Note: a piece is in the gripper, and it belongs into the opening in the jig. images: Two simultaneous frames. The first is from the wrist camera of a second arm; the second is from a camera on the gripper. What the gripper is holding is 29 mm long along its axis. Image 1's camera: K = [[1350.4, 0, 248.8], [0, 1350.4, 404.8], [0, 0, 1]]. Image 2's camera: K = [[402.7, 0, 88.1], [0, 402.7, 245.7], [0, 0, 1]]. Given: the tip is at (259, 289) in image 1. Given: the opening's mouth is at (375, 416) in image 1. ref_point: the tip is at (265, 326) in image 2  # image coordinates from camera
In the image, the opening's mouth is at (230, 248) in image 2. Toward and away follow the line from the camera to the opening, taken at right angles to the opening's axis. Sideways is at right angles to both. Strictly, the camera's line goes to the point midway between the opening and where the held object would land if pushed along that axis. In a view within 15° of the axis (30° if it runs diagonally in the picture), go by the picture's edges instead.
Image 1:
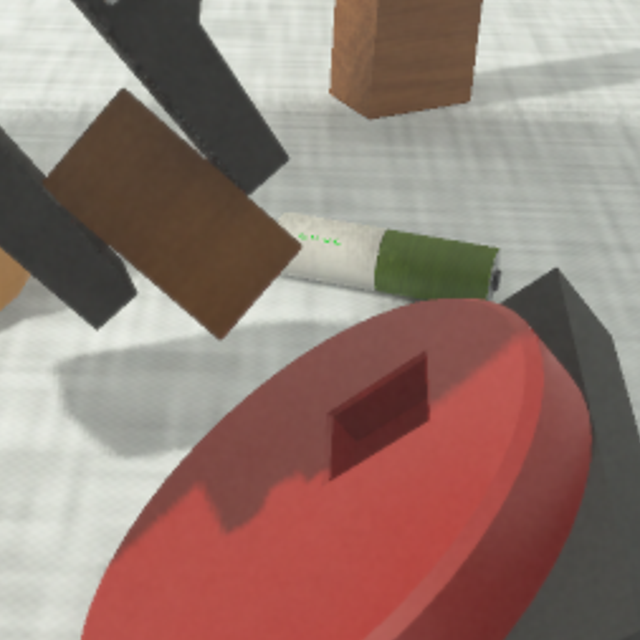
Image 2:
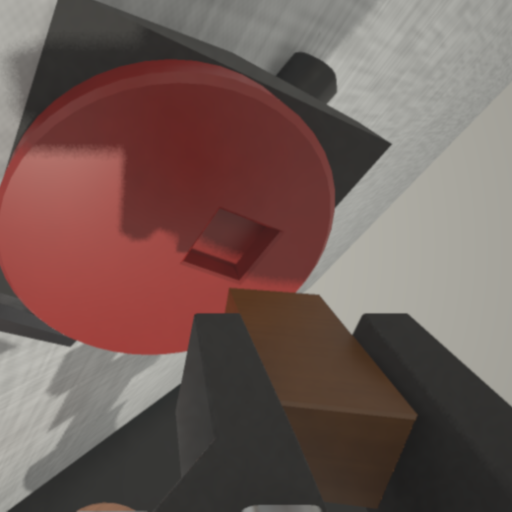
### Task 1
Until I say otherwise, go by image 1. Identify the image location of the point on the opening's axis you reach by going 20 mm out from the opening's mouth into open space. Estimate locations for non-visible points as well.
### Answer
(281, 314)

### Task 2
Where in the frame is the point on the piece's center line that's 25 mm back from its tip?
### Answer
(110, 159)

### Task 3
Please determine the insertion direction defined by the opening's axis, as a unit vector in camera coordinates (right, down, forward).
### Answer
[0.64, 0.67, 0.37]

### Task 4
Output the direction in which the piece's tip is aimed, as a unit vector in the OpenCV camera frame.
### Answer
[0.75, 0.65, 0.13]

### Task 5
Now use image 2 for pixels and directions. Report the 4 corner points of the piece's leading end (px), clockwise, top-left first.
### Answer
(228, 286), (318, 293), (299, 364), (216, 356)

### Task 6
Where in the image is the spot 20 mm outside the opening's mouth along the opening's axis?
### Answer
(257, 308)

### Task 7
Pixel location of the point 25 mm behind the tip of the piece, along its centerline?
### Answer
(316, 432)

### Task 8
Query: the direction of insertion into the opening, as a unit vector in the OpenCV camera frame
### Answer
[0.02, -0.59, 0.81]

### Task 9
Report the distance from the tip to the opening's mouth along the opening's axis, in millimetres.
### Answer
25 mm

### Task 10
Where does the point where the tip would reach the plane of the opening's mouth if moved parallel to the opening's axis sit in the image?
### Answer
(230, 249)

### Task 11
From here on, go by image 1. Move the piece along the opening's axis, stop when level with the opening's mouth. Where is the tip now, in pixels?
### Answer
(375, 416)

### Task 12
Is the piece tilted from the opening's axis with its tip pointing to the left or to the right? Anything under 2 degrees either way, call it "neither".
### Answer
right

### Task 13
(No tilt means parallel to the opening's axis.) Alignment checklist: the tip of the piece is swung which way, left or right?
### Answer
right

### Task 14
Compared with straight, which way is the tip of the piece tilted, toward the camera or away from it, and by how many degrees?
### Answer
Toward the camera, 14°

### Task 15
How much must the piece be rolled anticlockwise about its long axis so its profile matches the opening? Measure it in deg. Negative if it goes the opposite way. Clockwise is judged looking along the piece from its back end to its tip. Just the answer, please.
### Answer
-22
